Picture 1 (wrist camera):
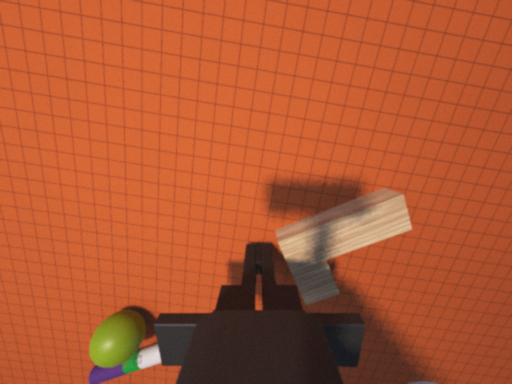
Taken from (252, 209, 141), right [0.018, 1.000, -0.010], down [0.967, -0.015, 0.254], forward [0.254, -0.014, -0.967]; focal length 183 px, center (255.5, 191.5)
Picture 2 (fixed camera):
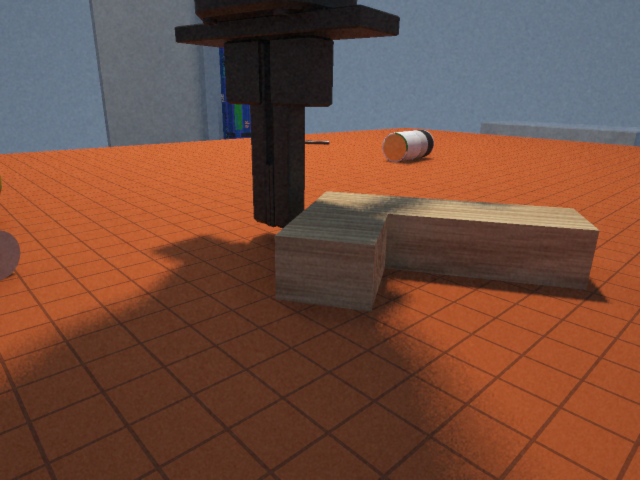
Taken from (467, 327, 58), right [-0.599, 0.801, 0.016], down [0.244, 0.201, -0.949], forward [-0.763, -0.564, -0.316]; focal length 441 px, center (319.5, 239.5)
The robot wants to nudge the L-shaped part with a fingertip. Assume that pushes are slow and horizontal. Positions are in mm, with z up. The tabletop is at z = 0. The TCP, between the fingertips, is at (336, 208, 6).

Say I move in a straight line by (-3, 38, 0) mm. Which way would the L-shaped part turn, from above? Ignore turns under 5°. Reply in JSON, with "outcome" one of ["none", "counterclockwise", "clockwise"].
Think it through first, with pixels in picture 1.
The push goes from (258, 248) to (304, 244).
In picture 1, it goes mostly right.
The center of mass is at (330, 242).
The push's line passes through the center of mass.
Pushing right, through the center of mass, slides it with almost no turn.
Answer: {"outcome": "none"}
